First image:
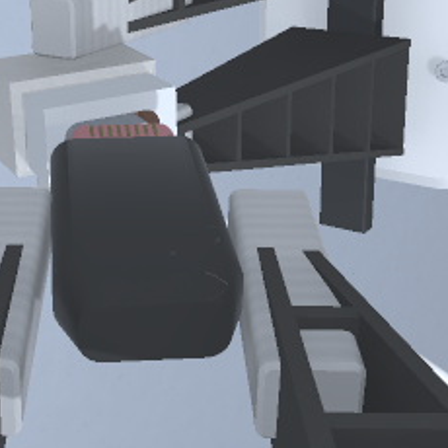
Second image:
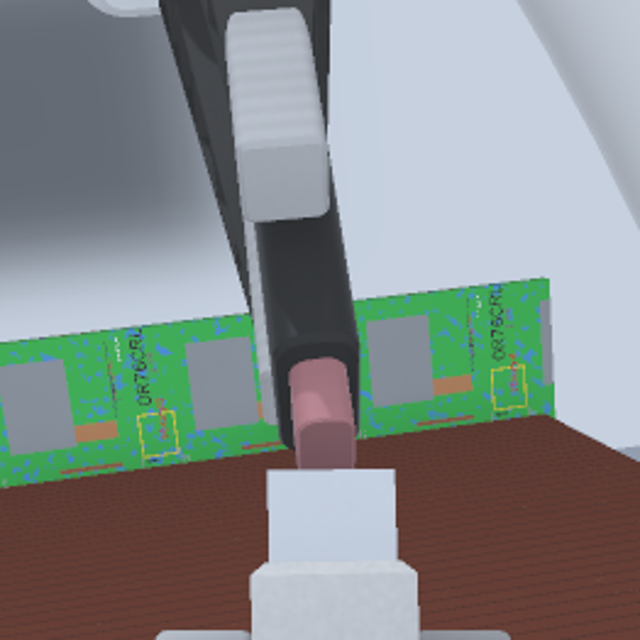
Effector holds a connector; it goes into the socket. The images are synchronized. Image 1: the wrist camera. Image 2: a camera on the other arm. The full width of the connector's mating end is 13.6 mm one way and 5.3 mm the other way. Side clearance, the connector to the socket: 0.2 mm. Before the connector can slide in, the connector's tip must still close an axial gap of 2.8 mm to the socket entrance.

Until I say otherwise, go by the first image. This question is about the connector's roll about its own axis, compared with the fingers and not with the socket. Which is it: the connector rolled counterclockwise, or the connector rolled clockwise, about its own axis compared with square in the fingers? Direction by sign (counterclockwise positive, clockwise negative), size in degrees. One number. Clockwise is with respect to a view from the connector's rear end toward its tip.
0
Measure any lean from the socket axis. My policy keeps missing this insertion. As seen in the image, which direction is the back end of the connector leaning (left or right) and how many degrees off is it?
Left, 20 degrees
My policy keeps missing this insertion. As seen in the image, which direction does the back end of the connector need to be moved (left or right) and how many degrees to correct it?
Right, 20 degrees
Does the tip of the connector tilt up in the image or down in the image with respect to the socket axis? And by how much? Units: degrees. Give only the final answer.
Up, 6°
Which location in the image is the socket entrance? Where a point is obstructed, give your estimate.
(113, 136)
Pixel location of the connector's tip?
(122, 142)
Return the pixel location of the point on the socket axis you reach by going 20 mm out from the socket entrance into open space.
(182, 184)
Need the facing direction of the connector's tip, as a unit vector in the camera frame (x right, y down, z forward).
[-0.08, -0.39, 0.92]
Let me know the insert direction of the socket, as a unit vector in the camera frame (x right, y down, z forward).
[-0.42, -0.27, 0.87]
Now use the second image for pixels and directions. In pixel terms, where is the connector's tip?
(327, 461)
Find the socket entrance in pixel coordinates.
(327, 490)
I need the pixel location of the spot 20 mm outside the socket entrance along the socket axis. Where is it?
(323, 283)
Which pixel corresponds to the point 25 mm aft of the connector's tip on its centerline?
(298, 255)
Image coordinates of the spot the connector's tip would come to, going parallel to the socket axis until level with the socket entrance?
(327, 490)
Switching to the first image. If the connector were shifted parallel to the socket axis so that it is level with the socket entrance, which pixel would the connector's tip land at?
(113, 136)
